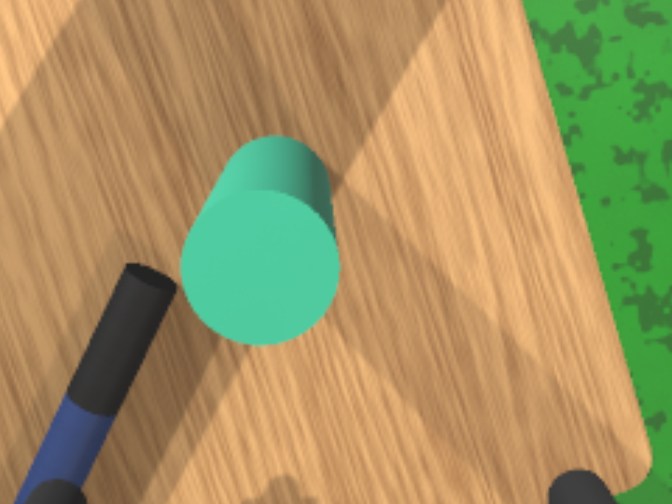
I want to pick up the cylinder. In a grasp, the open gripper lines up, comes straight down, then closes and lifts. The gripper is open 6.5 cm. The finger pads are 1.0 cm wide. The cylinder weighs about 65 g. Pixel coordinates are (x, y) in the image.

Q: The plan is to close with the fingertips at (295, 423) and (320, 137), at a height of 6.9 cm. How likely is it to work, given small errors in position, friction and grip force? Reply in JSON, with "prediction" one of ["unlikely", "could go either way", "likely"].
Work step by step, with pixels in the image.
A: Way in: clear.
The fingers overlap it by 2.2 cm from their tips.
Width at the pads: 2.9 cm
Once gripped, the pads press on it about 15° from head-on.
Weight: about 65 g
Center of mass: (269, 222), 1.1 cm horizontally from the middle of where it's gripped
The pads can hold that.
Answer: {"prediction": "likely"}
